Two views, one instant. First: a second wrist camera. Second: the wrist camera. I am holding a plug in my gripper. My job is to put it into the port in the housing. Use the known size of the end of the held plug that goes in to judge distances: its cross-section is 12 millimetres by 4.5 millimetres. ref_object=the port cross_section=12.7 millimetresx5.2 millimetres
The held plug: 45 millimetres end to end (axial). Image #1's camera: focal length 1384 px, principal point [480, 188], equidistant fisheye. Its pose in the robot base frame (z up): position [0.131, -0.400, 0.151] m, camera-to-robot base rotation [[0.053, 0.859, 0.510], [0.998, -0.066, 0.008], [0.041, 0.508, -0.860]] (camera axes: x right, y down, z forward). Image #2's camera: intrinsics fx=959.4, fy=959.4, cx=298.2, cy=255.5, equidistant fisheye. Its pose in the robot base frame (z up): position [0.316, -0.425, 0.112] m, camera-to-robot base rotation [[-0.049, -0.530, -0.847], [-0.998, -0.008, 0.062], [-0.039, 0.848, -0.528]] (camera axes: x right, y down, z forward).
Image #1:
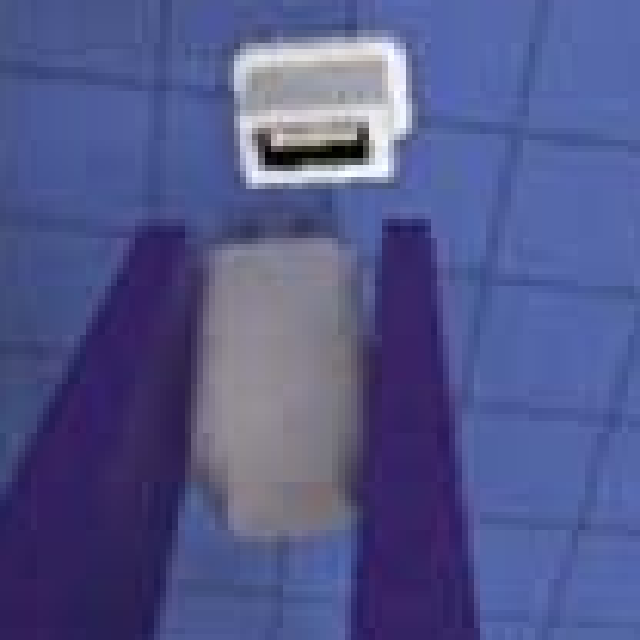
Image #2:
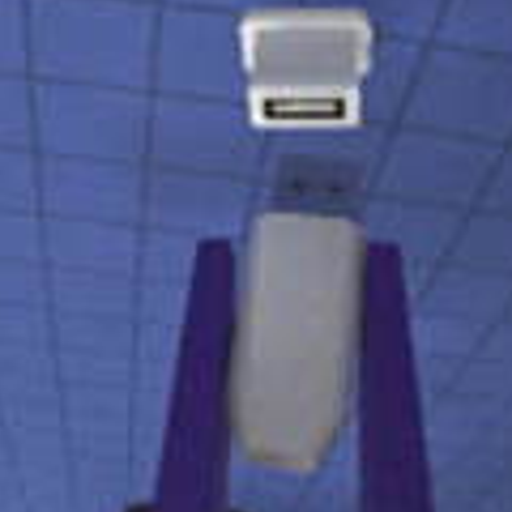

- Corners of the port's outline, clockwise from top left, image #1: [254, 131], [368, 123], [372, 164], [261, 171]
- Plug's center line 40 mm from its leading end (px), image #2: [283, 423]
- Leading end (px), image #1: [280, 218]
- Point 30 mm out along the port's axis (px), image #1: [294, 301]
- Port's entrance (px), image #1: [314, 147]
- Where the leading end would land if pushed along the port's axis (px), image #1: [289, 162]
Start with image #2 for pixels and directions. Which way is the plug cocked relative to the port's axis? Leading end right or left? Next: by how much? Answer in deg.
Right, 5°
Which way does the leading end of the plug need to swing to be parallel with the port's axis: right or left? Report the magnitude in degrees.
Left, 5°
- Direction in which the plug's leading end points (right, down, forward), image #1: [-0.13, -0.49, 0.86]
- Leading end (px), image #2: [321, 164]
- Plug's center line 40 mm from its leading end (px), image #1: [285, 468]
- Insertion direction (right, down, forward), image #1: [-0.04, -0.51, 0.86]
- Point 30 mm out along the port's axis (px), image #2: [295, 276]
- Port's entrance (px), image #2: [303, 108]
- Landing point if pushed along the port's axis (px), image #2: [323, 101]
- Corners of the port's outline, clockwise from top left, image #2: [261, 97], [345, 97], [345, 119], [264, 119]
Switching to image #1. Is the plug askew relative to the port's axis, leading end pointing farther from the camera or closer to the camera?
Farther
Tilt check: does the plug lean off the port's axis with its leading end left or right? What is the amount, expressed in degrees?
Left, 5°
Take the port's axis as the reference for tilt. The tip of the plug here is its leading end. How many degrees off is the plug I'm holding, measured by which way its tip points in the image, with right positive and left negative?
-5°
